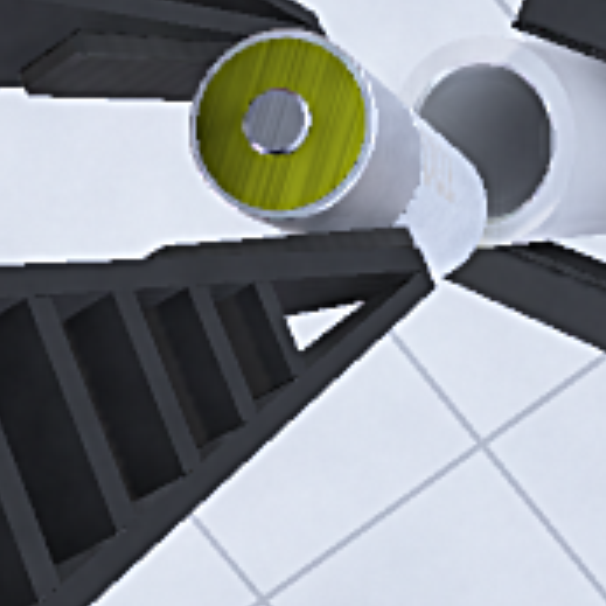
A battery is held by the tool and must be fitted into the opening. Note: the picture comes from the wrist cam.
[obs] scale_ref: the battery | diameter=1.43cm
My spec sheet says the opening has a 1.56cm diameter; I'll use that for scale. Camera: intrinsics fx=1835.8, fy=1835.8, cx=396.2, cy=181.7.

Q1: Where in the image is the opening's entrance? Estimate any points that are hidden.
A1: (479,141)
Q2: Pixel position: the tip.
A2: (416,210)
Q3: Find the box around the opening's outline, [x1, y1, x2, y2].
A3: [412, 63, 549, 218]
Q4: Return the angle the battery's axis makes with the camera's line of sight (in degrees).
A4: 14°
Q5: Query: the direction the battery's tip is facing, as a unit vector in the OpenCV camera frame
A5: [0.21, 0.14, 0.97]
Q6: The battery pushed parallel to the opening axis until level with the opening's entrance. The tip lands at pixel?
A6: (436,209)
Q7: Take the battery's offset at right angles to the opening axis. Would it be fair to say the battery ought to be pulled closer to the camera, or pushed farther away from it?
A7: pulled
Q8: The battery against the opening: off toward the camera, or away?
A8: away
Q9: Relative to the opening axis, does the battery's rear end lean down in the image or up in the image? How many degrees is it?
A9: up, 9°
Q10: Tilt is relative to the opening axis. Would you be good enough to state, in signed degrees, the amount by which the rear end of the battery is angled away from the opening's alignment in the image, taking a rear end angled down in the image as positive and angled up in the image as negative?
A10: -9°
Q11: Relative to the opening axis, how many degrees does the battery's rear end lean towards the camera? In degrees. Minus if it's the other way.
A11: +18
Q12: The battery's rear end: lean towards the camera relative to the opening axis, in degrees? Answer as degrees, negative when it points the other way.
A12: +18
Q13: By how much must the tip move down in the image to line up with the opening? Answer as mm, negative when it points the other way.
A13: -6.6
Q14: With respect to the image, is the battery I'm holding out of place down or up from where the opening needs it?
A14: down
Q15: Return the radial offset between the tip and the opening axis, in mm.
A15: 8.4 mm
